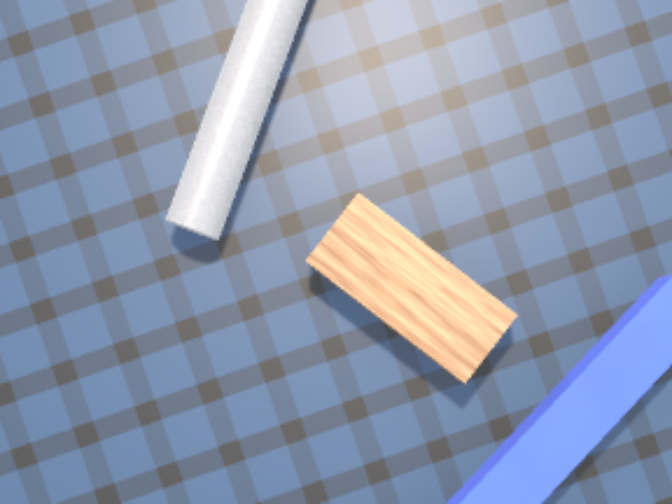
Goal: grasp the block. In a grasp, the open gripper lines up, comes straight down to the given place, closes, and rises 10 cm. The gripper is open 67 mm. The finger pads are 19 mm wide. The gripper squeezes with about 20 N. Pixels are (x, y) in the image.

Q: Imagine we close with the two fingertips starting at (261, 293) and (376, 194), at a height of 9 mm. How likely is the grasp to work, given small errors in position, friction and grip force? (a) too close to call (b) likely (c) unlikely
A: a
